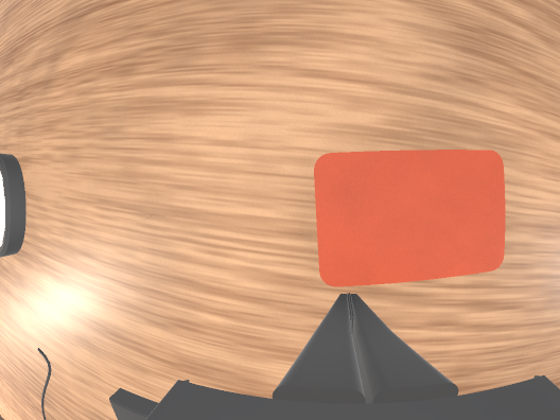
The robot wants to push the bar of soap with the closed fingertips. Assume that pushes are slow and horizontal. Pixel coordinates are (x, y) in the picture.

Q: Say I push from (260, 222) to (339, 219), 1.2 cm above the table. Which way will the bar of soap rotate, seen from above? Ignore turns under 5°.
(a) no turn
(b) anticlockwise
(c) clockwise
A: a
